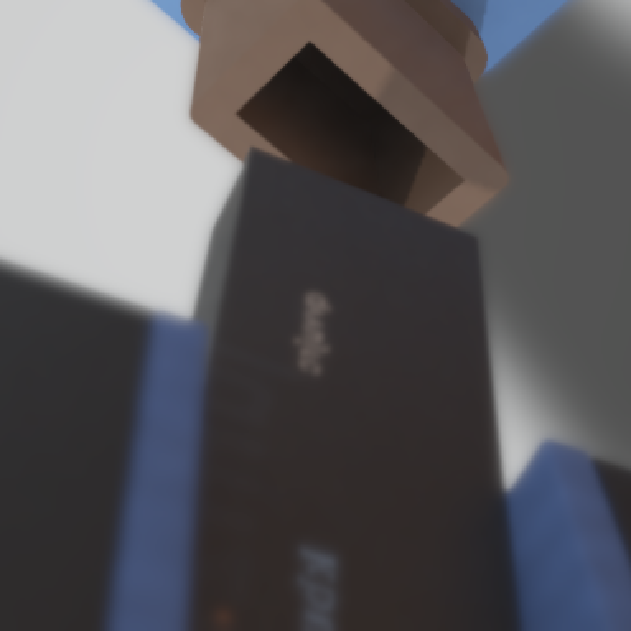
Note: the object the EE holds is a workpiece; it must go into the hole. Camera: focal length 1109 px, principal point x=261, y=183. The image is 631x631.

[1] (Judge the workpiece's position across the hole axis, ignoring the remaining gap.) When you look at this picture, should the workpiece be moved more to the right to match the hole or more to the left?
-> right
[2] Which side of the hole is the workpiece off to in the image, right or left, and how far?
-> Left, 1.2 mm
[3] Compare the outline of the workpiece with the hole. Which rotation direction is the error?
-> Counterclockwise
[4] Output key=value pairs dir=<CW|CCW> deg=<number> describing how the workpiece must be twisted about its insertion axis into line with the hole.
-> dir=CW deg=20.8
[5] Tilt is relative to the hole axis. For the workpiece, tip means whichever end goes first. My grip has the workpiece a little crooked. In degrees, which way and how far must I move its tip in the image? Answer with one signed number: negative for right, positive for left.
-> 5.8°
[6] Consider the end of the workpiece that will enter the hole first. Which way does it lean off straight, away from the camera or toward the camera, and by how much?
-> Toward the camera, 4.1°
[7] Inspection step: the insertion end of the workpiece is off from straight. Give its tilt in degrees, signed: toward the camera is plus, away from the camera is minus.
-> 4.1°
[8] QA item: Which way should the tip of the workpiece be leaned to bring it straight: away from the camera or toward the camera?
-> The tip should be leaned 4.1° away from the camera.
